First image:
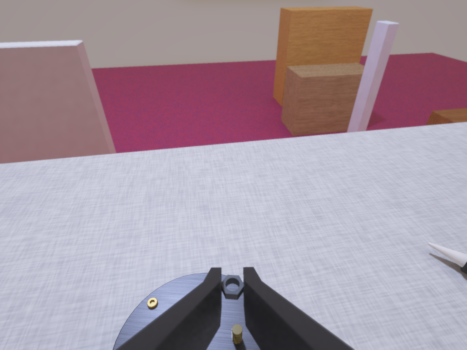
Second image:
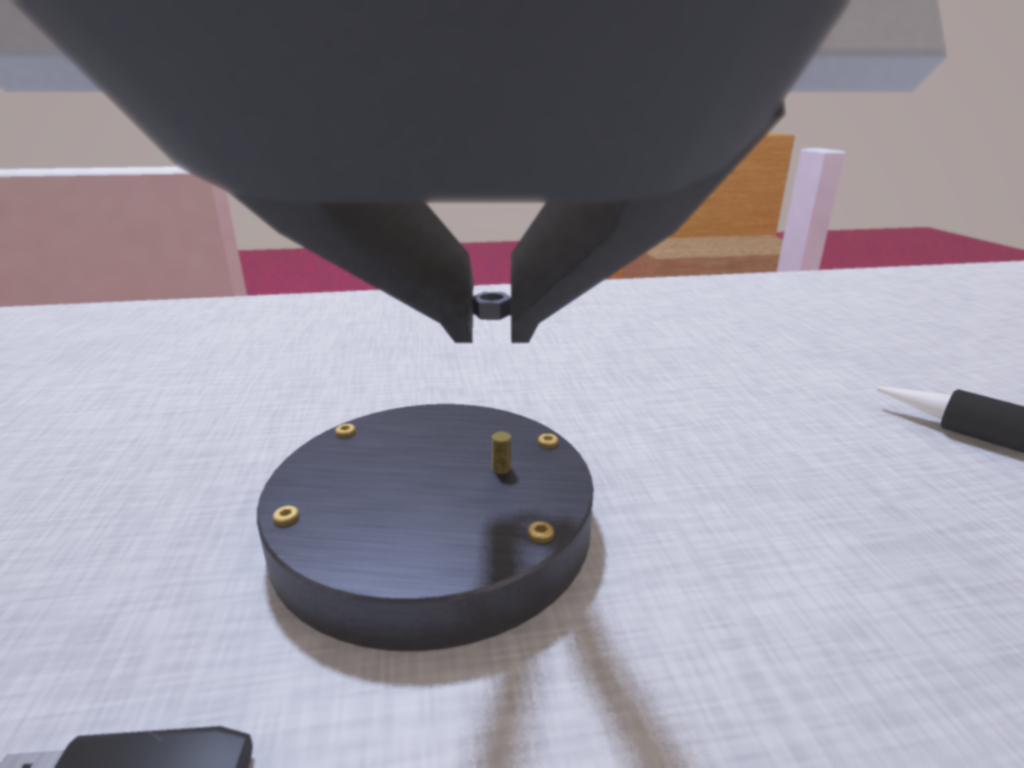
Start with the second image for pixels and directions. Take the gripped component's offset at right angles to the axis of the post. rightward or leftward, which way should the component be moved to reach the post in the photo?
rightward
